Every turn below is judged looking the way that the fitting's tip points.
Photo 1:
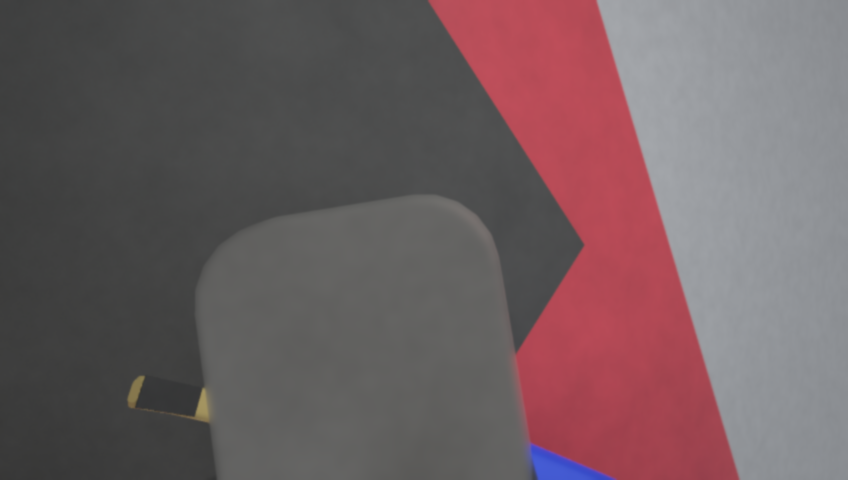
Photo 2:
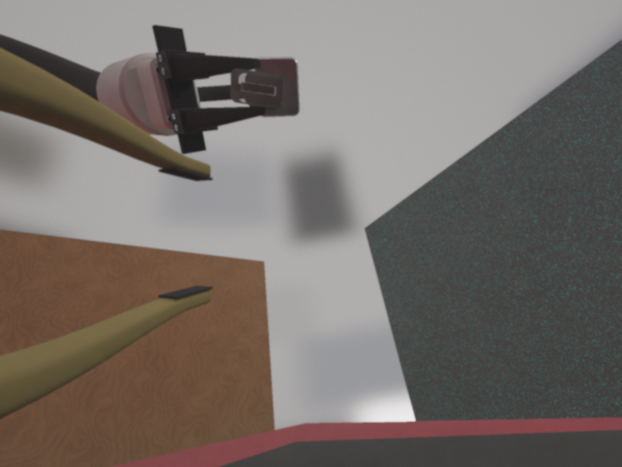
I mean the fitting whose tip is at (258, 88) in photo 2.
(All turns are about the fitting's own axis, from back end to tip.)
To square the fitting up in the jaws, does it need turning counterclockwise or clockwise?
Clockwise
